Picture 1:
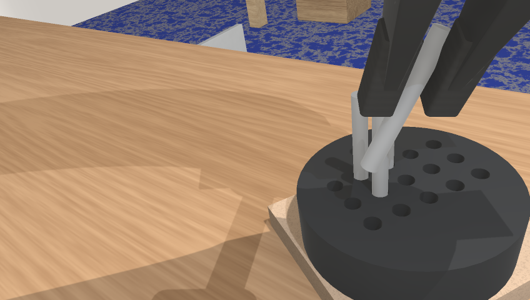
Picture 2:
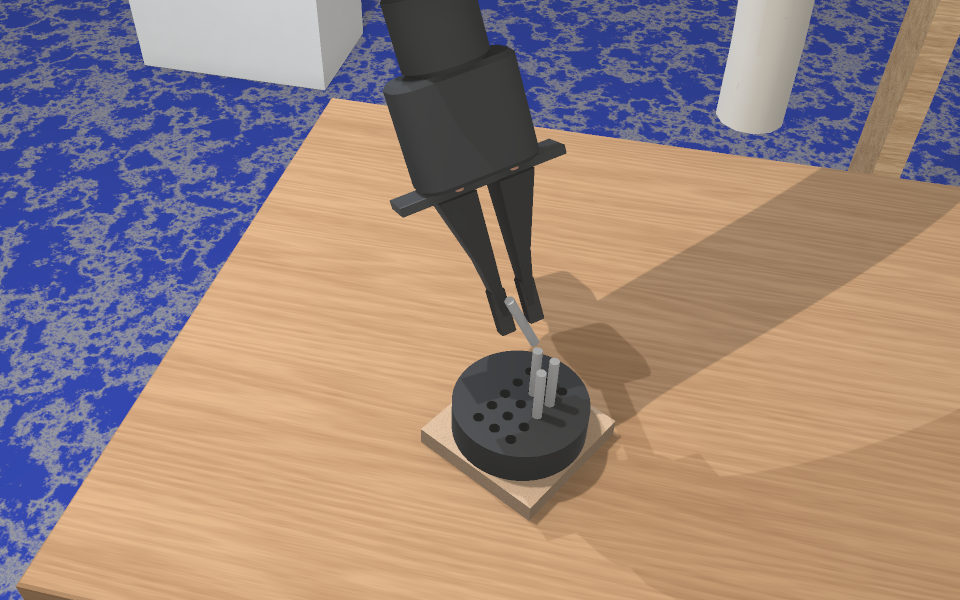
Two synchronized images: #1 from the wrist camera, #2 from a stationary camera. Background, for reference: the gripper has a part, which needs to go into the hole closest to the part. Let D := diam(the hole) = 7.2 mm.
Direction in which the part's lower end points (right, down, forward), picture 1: [-0.28, 0.79, 0.54]
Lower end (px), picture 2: [534, 342]
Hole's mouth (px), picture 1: [372, 223]
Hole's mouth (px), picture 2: [530, 371]
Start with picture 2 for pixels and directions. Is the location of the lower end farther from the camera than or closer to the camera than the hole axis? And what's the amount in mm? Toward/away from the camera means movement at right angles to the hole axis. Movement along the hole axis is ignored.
1 mm farther
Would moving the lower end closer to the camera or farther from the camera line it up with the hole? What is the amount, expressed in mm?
1 mm closer
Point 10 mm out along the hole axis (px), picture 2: [531, 360]
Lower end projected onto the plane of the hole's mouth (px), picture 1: [369, 224]
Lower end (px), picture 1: [369, 166]
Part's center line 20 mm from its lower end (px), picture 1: [395, 116]
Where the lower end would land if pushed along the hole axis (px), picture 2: [531, 370]
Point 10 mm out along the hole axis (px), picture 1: [372, 203]
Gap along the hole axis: 27 mm
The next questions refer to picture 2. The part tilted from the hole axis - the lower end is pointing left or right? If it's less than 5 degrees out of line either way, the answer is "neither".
Right
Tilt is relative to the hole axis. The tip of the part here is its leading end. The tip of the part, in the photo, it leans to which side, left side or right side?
right
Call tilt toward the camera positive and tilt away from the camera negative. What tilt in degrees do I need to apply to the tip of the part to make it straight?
+14°
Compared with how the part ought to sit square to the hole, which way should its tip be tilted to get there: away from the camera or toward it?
Toward it
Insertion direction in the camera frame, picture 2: [-0.02, 0.73, 0.69]
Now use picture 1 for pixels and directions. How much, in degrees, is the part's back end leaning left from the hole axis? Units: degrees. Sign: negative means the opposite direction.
-24
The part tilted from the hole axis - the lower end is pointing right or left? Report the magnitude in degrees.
24 degrees left
